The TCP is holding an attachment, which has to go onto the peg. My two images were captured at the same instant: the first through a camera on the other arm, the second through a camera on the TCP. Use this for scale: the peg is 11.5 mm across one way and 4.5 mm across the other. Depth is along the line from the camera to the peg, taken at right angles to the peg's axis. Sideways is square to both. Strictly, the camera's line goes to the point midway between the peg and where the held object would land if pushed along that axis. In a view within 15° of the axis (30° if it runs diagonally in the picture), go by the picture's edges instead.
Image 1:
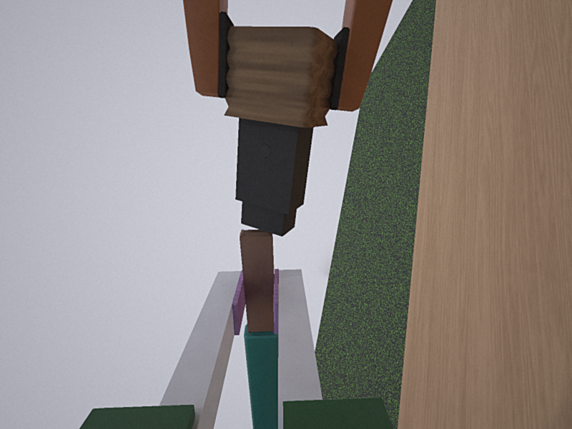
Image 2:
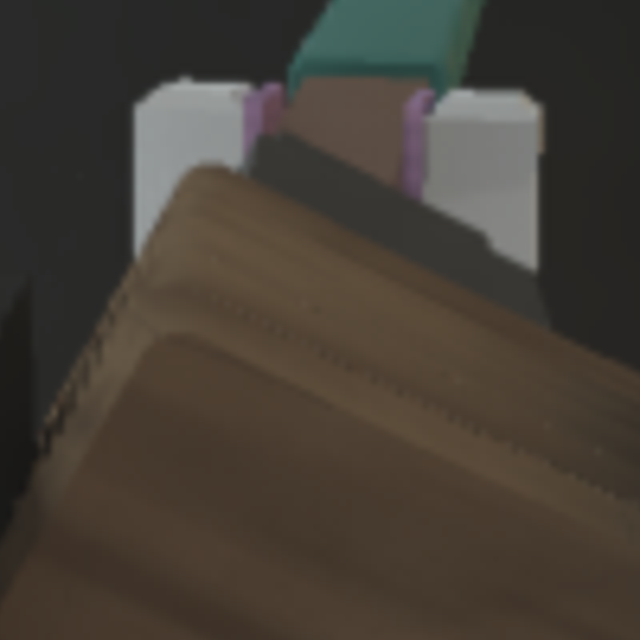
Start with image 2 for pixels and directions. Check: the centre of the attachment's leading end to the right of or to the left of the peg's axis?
right
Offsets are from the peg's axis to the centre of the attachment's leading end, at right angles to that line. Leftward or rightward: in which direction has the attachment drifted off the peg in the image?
Rightward
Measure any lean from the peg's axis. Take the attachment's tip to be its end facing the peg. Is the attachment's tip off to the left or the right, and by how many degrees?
The left, 5°
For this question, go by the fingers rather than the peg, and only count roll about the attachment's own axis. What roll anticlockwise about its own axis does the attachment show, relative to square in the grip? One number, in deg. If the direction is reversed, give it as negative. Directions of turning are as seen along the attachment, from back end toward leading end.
-28
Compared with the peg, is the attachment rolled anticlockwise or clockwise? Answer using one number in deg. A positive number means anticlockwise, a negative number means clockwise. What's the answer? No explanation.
-28
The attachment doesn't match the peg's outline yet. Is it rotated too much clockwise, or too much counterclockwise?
It's rotated too much clockwise.
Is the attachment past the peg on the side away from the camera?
No
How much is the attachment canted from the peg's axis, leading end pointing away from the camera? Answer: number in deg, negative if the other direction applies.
+5
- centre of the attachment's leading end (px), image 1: (267, 225)
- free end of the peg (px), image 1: (256, 230)
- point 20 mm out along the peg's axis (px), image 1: (252, 176)
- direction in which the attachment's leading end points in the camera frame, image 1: [-0.10, 0.93, 0.35]
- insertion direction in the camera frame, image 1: [0.02, 0.92, 0.40]
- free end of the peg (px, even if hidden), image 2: (297, 253)
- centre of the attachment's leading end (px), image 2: (352, 242)
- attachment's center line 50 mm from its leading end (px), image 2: (351, 537)
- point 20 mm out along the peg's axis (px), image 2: (249, 355)
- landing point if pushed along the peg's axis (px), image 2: (355, 236)
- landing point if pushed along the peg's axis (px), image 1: (268, 228)
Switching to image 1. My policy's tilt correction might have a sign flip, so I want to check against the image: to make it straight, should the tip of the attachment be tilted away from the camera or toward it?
The tip should be tilted away from the camera.
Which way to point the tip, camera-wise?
Away from the camera.
